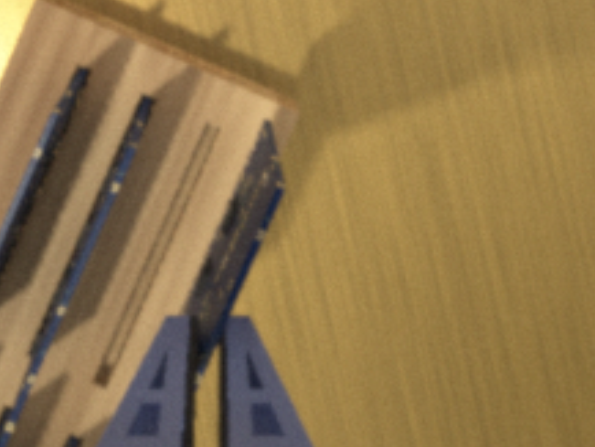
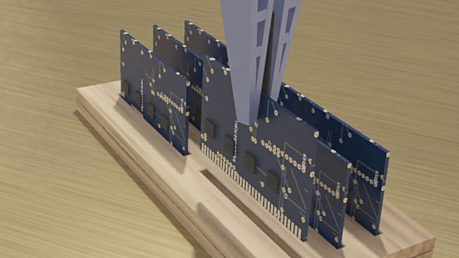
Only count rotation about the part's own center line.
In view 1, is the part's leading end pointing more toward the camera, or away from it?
Away
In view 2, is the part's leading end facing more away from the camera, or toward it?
Away
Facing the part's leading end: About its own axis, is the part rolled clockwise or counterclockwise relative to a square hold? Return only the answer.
Counterclockwise
